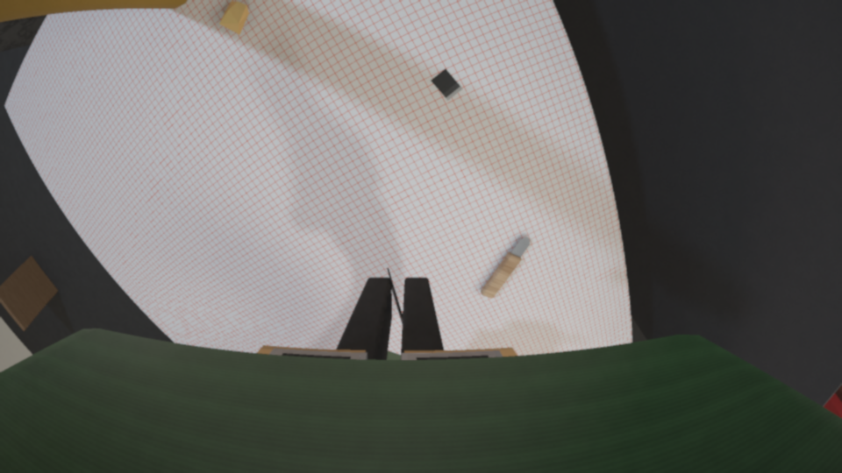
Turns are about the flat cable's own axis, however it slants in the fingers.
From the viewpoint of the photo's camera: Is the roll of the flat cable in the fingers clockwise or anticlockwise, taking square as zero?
Anticlockwise

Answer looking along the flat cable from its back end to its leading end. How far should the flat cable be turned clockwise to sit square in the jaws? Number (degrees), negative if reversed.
+16

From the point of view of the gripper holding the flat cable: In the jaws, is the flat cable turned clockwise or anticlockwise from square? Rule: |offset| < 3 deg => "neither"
Anticlockwise

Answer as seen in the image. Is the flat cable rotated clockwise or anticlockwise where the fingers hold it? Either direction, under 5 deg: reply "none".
Anticlockwise
